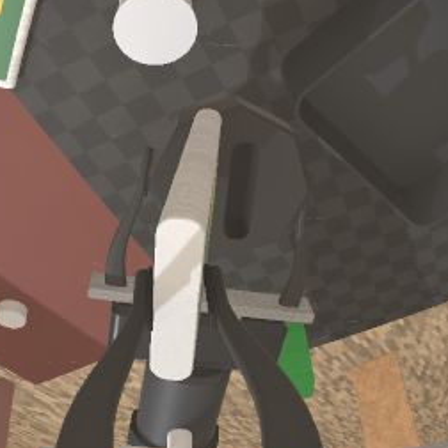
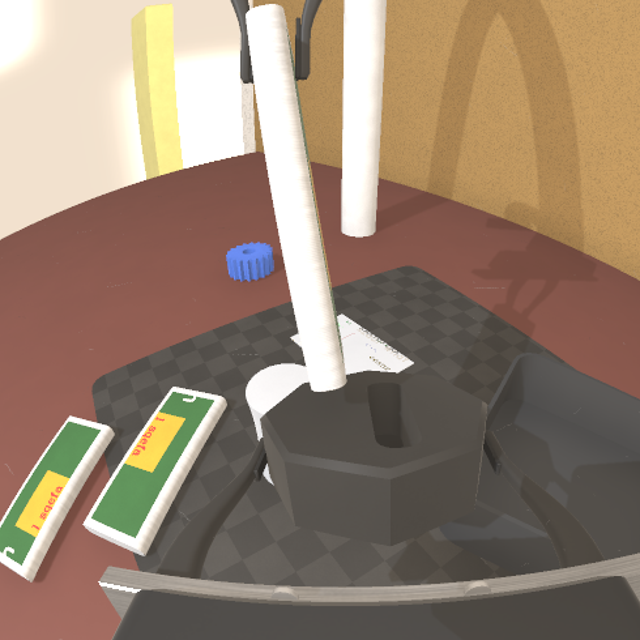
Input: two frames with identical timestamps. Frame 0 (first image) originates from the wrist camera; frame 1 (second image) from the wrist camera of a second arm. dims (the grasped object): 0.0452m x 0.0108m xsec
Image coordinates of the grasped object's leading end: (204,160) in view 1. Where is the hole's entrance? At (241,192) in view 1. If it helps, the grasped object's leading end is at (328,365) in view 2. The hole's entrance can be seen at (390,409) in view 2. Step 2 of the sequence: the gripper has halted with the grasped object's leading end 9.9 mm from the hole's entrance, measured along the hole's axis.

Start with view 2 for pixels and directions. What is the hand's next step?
Swing the grasped object's rear end 7° right, pivoting on its tip. Move the grasped object 19.4 mm right and 16.0 mm towards the camera. Then slide it straight in.

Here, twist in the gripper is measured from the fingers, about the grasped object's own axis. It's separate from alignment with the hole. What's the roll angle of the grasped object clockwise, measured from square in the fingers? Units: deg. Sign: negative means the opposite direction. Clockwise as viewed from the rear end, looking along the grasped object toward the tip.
6
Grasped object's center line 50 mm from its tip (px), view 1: (196,204)
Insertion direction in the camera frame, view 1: [-0.02, -0.39, 0.92]
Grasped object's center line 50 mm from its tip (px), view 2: (300,218)
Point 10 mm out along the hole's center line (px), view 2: (390,379)
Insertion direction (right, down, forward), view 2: [0.02, 0.92, 0.38]
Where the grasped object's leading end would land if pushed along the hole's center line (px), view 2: (330,392)
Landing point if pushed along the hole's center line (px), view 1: (203,154)

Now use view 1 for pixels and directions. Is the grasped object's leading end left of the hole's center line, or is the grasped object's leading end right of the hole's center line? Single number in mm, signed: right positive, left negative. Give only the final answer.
-11.1

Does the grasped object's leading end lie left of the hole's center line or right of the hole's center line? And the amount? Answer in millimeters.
Left, 11.1 mm

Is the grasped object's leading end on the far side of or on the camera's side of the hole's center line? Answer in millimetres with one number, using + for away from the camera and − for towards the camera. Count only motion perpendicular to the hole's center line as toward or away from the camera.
-22.6
